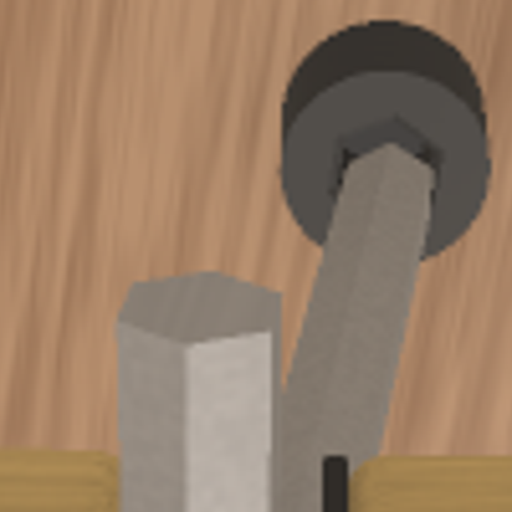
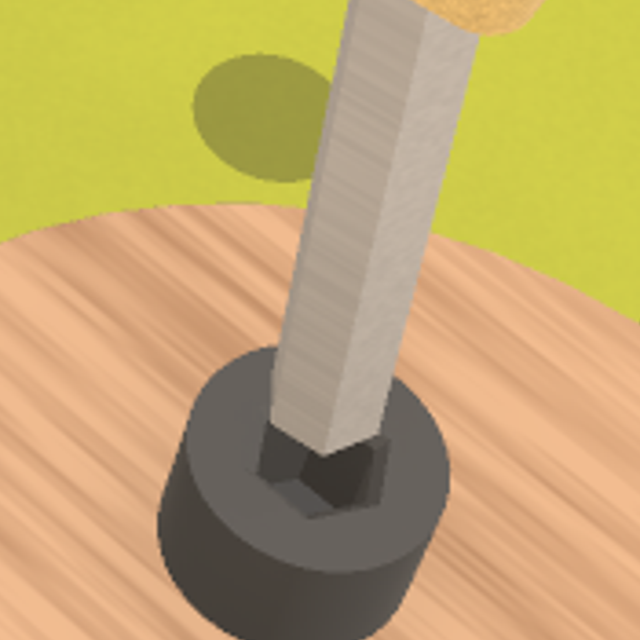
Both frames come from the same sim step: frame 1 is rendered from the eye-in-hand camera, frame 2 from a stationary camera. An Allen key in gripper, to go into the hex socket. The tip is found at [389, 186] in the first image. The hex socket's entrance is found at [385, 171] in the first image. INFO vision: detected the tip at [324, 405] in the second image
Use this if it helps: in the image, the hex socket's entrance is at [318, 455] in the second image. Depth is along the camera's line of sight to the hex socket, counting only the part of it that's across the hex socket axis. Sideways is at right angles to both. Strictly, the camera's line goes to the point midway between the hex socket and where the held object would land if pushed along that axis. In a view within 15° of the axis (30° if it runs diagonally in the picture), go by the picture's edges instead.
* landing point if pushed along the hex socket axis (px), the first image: [388, 161]
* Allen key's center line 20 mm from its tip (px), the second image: [371, 200]
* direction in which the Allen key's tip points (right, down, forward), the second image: [0.02, 0.60, 0.80]
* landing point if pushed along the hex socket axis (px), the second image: [308, 445]

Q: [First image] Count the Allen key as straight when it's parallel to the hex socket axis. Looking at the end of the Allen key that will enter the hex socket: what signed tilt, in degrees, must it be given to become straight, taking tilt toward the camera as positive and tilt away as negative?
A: 3°

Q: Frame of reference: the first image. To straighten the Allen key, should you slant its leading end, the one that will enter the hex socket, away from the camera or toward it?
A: toward
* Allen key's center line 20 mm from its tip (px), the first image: [357, 315]

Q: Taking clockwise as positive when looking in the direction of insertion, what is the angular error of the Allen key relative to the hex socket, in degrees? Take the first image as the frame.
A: -8°

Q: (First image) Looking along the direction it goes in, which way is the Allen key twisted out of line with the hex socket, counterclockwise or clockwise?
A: It's twisted 8° counterclockwise out of line.

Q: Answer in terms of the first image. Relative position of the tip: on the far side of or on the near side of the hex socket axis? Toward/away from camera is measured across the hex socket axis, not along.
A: near side
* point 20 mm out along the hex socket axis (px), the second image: [405, 235]
